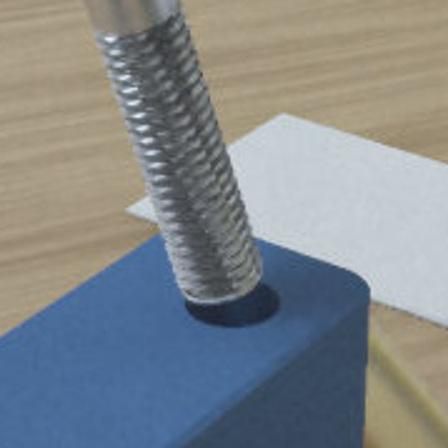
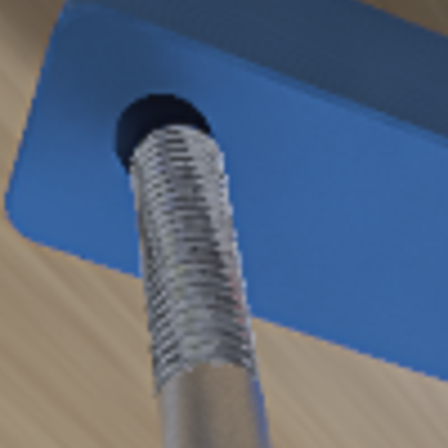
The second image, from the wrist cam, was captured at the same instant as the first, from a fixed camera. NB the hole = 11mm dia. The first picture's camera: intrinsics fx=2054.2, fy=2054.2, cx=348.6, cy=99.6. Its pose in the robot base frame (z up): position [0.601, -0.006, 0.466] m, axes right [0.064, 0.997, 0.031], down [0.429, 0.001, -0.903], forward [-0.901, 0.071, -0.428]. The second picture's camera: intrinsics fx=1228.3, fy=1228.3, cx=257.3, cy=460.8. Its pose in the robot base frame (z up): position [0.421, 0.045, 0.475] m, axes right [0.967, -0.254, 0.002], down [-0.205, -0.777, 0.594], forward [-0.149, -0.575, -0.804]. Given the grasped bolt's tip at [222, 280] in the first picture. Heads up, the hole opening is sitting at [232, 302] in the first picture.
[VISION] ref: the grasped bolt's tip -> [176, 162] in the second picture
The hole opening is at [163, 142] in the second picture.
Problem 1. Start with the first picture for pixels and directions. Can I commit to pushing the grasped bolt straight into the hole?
Not yet. Tilt the grasped bolt's rear end 15° right and 4° to the far side, pivoting on its tip. Shift the grasped bolt 1.1 mm right and 1.4 mm to the far side. Then guide it straight in.
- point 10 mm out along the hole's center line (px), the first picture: [233, 225]
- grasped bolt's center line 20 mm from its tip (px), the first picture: [174, 132]
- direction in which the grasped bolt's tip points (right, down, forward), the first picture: [0.23, 0.84, 0.49]
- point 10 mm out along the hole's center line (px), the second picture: [157, 179]
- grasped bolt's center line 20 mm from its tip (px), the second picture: [193, 286]
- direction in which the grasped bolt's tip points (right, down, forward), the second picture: [-0.13, -0.77, 0.63]
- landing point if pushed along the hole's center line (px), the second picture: [178, 148]
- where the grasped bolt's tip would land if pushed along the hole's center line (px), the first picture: [222, 308]
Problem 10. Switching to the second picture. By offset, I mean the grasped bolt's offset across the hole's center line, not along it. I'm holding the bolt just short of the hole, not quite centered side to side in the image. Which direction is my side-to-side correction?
Leftward.
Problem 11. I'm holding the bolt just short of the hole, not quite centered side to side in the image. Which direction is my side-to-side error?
Rightward.
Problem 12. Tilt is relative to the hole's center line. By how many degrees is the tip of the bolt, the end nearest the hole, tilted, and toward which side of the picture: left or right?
10° to the left
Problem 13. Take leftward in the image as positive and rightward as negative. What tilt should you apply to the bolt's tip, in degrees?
-10°
